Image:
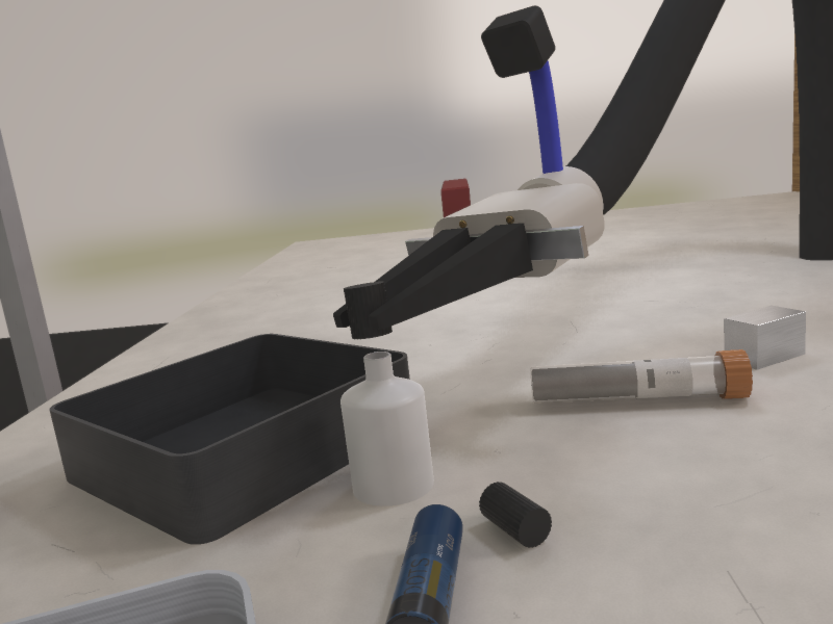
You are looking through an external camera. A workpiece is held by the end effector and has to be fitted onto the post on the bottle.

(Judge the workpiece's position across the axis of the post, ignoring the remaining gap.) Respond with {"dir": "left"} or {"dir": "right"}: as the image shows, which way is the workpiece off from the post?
{"dir": "left"}

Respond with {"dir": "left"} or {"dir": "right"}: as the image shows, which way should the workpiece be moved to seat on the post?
{"dir": "right"}

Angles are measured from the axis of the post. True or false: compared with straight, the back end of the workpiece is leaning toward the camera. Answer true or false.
false

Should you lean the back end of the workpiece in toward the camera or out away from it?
toward

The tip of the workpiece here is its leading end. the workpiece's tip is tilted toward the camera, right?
yes

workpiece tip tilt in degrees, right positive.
2.5

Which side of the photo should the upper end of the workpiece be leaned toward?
The right.
